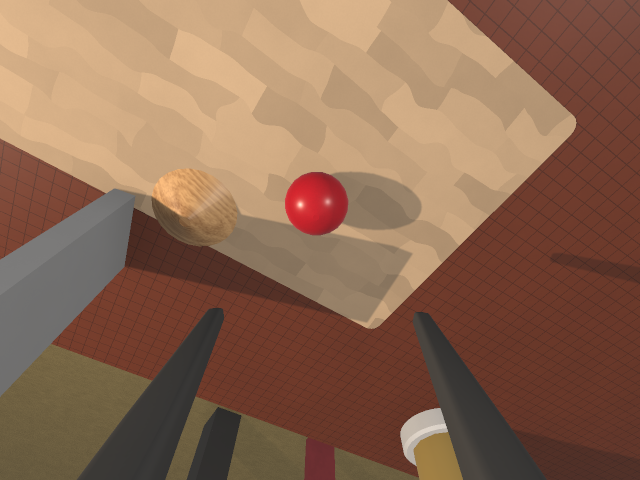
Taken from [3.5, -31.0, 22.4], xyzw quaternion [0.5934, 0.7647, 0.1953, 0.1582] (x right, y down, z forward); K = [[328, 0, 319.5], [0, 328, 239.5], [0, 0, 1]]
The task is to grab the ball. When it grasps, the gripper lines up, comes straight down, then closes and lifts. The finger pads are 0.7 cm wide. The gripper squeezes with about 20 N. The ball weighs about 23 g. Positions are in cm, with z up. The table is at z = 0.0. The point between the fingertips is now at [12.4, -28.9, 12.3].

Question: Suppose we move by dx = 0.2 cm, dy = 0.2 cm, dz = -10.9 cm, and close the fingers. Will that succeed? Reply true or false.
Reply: true

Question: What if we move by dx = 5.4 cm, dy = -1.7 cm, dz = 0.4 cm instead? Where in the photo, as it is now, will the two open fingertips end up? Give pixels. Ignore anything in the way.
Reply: [172, 396] and [336, 399]

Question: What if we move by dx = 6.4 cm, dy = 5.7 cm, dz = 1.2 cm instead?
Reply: [319, 451] and [478, 454]
